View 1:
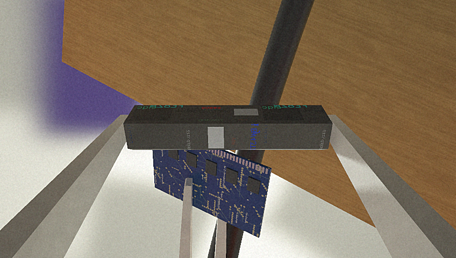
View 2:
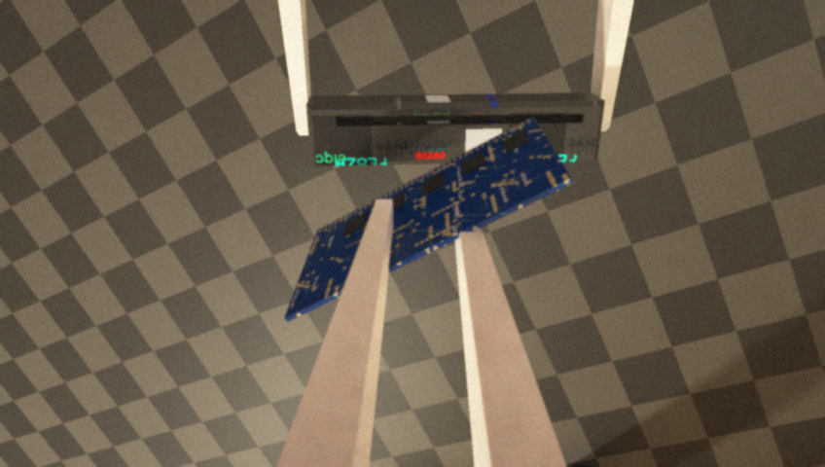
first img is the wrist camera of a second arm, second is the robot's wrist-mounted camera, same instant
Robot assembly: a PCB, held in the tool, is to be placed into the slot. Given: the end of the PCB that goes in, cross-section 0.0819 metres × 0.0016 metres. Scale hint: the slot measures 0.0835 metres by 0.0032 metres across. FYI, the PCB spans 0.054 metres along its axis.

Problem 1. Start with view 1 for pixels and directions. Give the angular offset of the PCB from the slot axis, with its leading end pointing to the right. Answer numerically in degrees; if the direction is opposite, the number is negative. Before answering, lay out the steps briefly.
Leading end at (206, 143)
50 mm back along its center line: (203, 206)
If it were straight, that would be at (208, 209)
The difference has a component of 5.0 px to the left
At about 1.53 px/mm, that's 5.0 / 1.53 = 3.3 mm
Its back end leans asin(3.3 / 50) = 4° that way, so its leading end points to the right
Answer: 4

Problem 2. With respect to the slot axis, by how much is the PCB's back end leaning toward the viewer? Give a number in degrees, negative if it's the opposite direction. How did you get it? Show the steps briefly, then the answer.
Leading end at (206, 143)
50 mm back along its center line: (203, 206)
If it were straight, that would be at (208, 209)
The difference has a component of 2.6 px away from the viewer
At about 1.06 px/mm, that's 2.6 / 1.06 = 2.5 mm
Its back end leans asin(2.5 / 50) = 3° that way, so its leading end points toward the viewer
Answer: -3

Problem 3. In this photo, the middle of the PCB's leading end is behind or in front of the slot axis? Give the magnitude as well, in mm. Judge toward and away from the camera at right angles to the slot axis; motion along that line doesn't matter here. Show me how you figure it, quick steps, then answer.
View 1: leading end at (206, 143), slot at (230, 145)
View 2: leading end at (421, 177), slot at (460, 119)
Let g be the gap along the axis, d the offset away from view 1's camera, and s the offset to the right in view 1
s ≈ -13.2 mm
In view 1 it looks -1.3 mm out along the axis: 0.85 g - 0.52 d - 0.02 s = -1.3
In view 2 it looks 10.0 mm out along the axis: 0.26 g + 0.82 d + 0.51 s = 10.0
Solving: g = 8.9 mm, d = 17.6 mm
Answer: behind, 17.6 mm

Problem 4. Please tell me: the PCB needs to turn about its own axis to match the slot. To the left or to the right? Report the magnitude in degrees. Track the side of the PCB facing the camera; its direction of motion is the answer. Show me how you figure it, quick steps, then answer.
Across its leading end, its midline runs from (153, 123) to (268, 167)
Matched to the slot, that would run from (138, 139) to (273, 147)
So it's rolled about 30° to the left
Answer: right, 30°

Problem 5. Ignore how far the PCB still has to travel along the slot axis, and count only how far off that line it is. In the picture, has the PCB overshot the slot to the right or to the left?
It has overshot to the left.

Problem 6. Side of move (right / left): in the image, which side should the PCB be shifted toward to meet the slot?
Right

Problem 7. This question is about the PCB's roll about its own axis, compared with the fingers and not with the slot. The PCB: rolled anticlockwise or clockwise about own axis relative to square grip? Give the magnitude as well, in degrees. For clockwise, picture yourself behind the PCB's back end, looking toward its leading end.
anticlockwise, 30°
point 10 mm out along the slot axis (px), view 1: (230, 161)
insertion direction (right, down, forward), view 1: [0.00, -0.88, -0.48]
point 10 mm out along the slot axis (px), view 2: (464, 127)
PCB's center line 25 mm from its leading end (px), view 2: (420, 208)
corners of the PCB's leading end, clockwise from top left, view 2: (321, 227), (527, 119), (529, 123), (324, 230)
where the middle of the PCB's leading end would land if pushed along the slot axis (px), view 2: (419, 169)
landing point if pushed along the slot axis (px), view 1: (205, 129)
